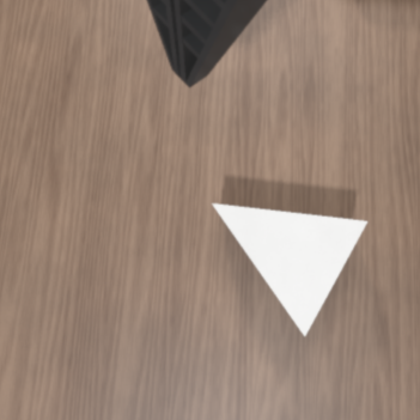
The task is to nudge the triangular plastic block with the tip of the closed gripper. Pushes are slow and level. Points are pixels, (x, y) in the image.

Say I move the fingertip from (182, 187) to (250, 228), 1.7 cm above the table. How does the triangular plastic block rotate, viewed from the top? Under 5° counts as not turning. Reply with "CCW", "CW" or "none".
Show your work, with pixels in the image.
In the image, it goes mostly right.
The center of mass is at (291, 252).
The push's line passes through the center of mass.
Pushing right, through the center of mass, slides it with almost no turn.
Answer: none
